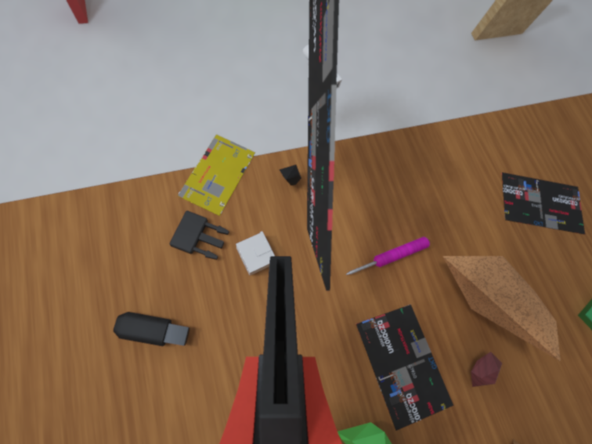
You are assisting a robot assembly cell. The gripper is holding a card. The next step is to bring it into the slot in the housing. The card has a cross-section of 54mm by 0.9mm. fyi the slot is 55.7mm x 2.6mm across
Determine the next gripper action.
Swing the card's tail end 8 deg toward the viewer, pivoting on its leading end. Shift the card 9.0 mm to the left and 18.3 mm toward the viewer. Then push it straight in.
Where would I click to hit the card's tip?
x=315, y=251
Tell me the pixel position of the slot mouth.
x=280, y=308
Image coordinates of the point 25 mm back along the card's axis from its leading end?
x=316, y=165
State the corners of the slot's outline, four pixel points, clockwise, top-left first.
x=276, y=258, x=284, y=258, x=288, y=404, x=273, y=404
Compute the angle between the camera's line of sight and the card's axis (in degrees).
72
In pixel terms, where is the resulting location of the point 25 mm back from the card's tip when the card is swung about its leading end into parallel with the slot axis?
x=319, y=166
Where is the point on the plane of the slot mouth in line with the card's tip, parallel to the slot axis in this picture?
x=314, y=273
